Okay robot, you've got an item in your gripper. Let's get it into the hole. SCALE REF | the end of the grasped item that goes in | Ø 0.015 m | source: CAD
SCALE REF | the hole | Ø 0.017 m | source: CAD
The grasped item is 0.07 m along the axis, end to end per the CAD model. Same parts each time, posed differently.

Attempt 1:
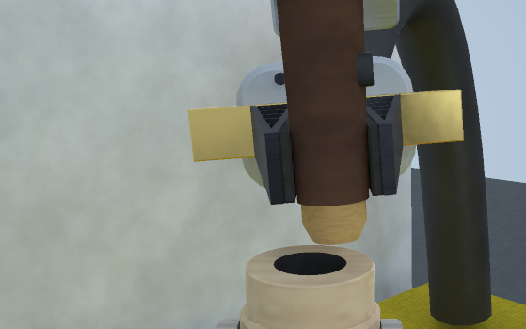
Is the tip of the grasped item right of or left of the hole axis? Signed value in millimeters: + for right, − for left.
6.0

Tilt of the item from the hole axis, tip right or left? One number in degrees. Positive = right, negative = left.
4

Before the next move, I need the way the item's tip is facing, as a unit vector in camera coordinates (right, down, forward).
[0.06, 0.99, 0.09]

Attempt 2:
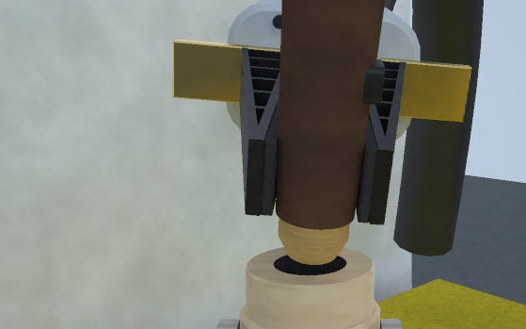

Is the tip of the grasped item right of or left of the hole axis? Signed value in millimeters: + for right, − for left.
0.4

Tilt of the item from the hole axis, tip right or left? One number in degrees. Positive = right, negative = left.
-5

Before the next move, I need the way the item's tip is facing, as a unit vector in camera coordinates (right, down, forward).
[-0.09, 0.95, 0.30]

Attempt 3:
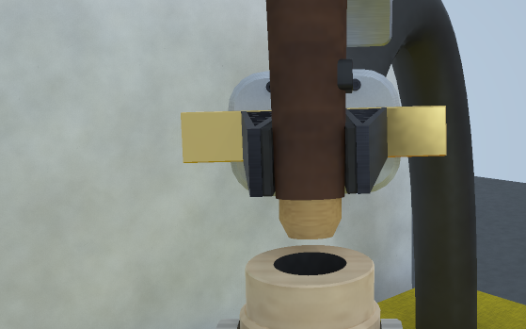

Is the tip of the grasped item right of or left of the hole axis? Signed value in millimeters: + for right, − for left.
0.2

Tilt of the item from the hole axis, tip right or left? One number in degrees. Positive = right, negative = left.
1

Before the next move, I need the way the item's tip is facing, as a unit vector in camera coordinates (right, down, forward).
[0.02, 1.00, 0.00]

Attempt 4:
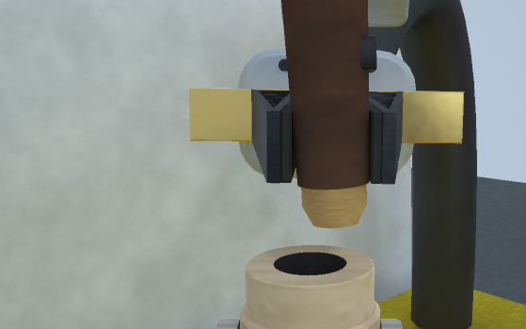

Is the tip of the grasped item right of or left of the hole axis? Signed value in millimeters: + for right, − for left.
5.9

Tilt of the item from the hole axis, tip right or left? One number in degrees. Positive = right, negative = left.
3

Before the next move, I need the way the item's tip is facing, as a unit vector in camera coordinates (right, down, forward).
[0.05, 0.99, 0.13]
